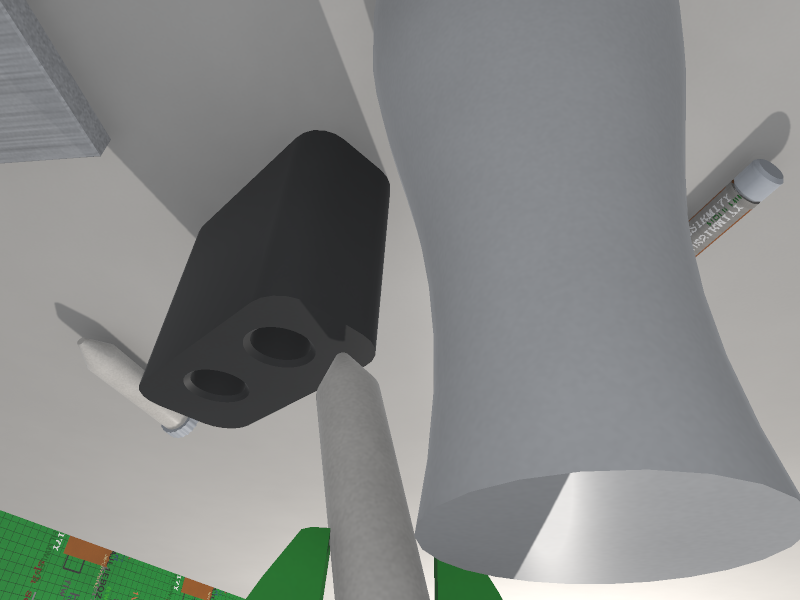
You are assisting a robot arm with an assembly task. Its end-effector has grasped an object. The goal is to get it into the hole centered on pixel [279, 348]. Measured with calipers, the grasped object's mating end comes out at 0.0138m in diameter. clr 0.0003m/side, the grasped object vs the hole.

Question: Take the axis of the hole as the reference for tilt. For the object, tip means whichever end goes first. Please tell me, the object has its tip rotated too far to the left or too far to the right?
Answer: Too far to the left.

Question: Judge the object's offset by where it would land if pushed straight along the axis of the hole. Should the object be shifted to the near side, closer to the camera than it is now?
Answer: No

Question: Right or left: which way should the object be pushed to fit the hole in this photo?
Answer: It should be pushed to the left.

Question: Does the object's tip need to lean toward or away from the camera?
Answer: It needs to lean toward the camera.
